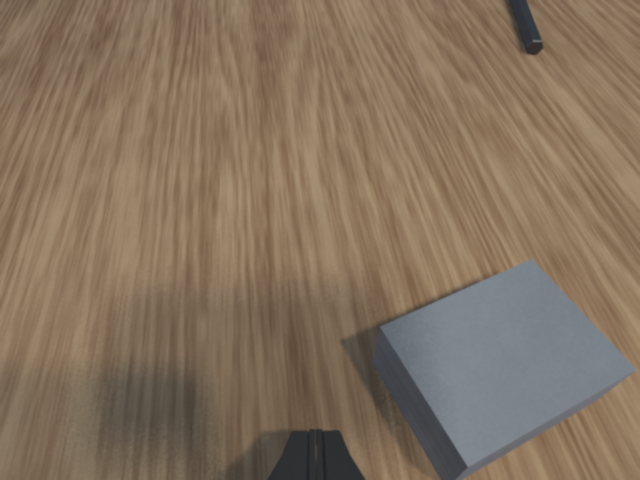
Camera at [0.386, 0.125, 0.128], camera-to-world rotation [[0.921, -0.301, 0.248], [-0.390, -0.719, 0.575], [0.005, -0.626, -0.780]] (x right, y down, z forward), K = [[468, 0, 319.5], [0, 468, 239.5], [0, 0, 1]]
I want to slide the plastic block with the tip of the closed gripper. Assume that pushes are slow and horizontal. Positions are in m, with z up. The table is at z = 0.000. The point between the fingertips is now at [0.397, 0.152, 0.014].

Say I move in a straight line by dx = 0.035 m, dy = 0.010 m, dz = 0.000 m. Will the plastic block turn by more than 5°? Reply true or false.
true

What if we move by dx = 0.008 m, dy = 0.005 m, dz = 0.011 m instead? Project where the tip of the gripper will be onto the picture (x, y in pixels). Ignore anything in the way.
[339, 401]

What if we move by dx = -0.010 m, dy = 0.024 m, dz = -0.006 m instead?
[246, 382]

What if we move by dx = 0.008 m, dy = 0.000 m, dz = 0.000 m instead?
[348, 439]
